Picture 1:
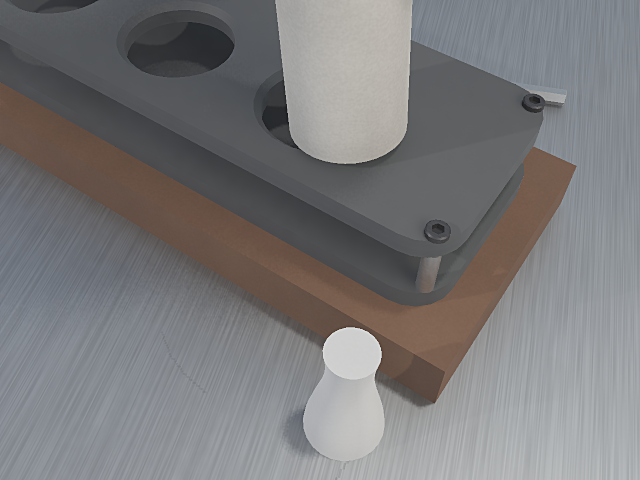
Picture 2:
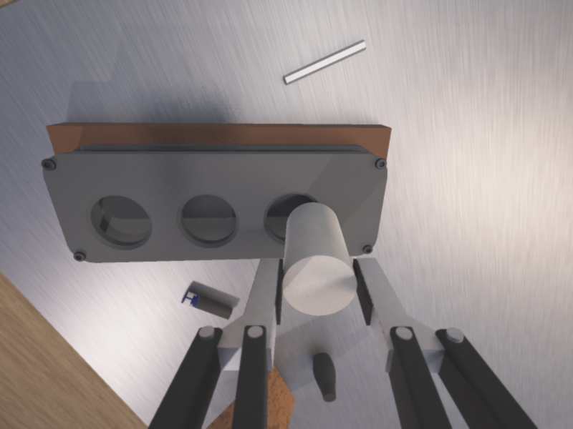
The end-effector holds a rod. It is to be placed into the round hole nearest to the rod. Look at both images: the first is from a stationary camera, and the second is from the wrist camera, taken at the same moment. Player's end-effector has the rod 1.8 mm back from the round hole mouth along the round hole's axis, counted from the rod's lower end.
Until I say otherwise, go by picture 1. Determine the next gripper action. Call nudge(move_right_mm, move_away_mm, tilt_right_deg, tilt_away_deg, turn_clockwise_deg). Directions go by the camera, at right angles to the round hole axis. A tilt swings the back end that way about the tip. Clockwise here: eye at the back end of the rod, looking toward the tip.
nudge(-8.0, 9.1, 5, -3, 0)
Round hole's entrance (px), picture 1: [320, 104]
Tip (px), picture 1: [348, 123]
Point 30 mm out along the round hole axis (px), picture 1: [323, 13]
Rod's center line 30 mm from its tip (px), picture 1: [344, 27]
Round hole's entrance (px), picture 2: [293, 220]
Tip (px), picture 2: [312, 226]
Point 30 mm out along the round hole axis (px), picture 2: [299, 245]
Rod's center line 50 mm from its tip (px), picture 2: [318, 275]
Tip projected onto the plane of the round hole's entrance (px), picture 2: [311, 225]
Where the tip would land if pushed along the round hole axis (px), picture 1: [347, 128]
